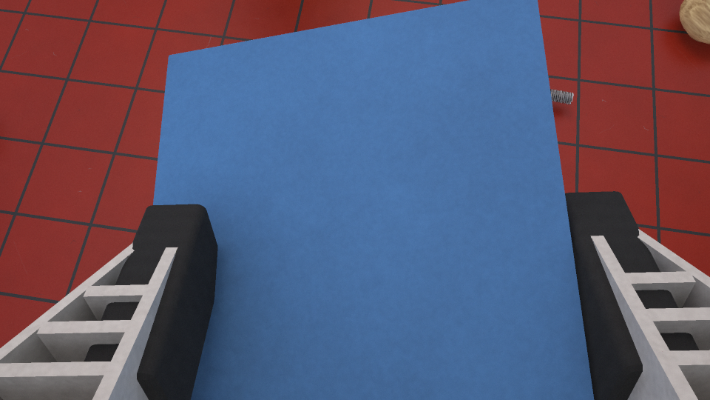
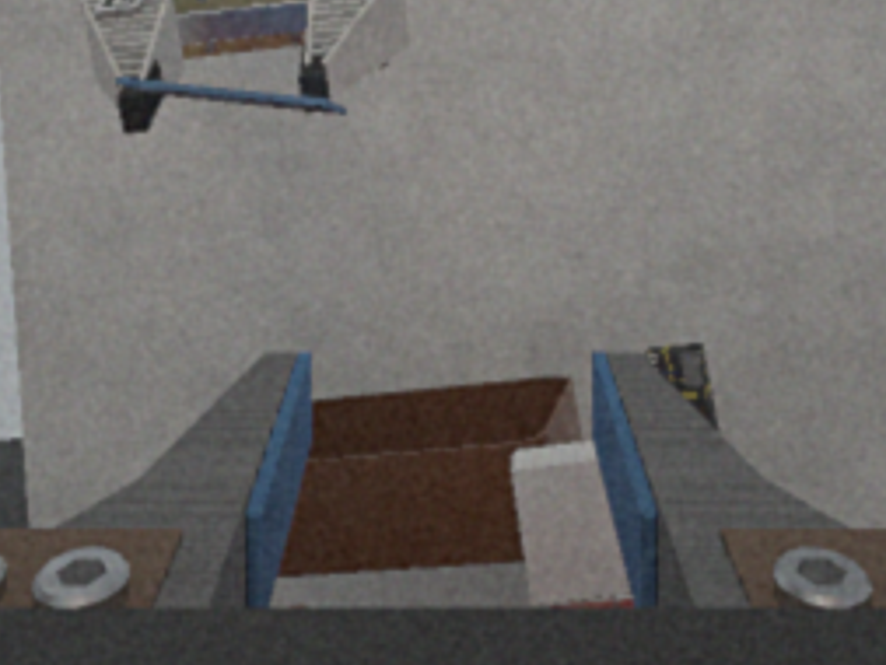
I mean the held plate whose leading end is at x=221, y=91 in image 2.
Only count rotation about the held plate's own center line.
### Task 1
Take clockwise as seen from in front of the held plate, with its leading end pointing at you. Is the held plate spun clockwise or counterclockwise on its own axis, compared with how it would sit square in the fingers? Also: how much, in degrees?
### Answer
12° clockwise
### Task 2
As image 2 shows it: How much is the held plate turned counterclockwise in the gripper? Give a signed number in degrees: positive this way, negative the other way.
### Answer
-12
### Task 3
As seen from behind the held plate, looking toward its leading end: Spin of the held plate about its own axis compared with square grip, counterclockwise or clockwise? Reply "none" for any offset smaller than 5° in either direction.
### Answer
counterclockwise
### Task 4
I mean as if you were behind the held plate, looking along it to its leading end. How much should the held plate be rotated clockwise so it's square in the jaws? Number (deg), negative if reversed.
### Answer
12
